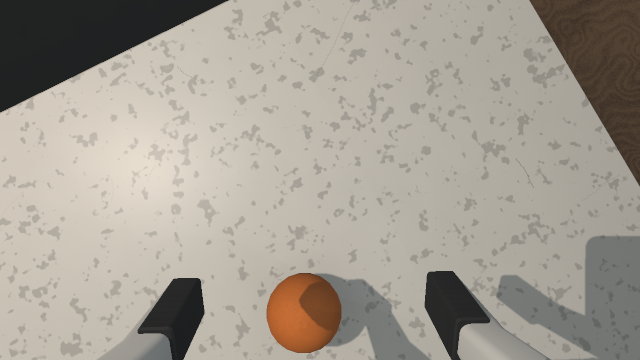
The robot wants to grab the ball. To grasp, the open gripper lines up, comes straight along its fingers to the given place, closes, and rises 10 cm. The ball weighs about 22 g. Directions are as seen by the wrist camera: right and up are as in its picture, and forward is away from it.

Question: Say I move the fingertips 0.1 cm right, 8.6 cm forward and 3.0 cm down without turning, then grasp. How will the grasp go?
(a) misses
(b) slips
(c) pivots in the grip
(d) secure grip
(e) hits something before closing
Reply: d

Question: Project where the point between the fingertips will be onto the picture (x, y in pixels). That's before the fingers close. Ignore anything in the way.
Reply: (318, 296)

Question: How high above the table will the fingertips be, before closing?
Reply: 1.3 cm

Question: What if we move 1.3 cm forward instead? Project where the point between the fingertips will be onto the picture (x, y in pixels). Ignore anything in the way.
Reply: (315, 281)

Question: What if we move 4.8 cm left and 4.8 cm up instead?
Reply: (168, 144)
